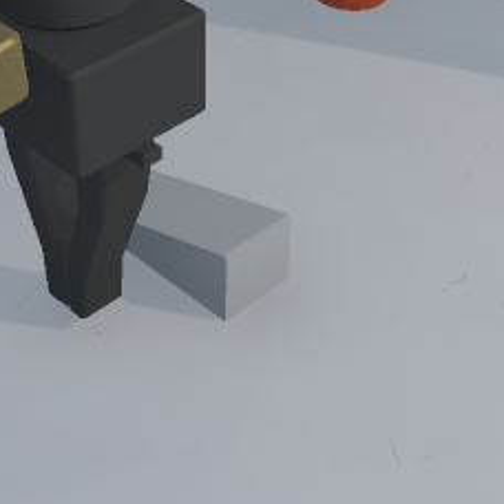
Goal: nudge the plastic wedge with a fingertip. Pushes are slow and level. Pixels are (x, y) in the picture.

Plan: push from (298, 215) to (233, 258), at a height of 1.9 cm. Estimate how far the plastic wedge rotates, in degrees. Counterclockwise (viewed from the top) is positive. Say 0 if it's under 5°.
-27
